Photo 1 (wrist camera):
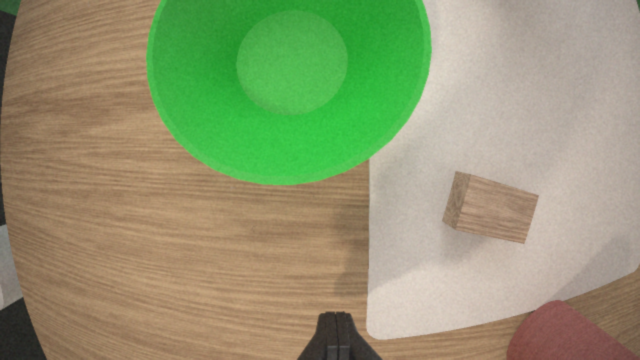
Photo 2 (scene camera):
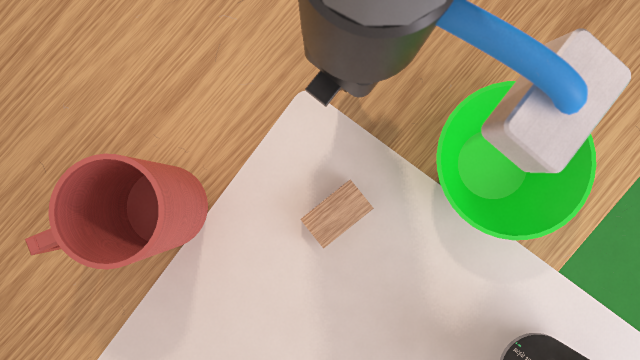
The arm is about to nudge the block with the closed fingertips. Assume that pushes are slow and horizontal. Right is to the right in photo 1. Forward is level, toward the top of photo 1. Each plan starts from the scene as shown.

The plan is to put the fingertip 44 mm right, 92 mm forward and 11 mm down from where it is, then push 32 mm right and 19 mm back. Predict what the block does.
It slides along with almost no turn.

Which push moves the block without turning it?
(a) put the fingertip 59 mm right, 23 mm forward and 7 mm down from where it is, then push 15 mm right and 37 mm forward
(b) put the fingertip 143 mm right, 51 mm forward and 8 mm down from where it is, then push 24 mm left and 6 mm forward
(b)

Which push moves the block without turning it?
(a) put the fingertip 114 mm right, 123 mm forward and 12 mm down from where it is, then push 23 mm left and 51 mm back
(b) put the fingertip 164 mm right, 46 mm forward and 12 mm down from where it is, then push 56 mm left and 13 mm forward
(b)

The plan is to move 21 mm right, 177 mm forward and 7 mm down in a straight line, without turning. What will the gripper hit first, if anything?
The bowl
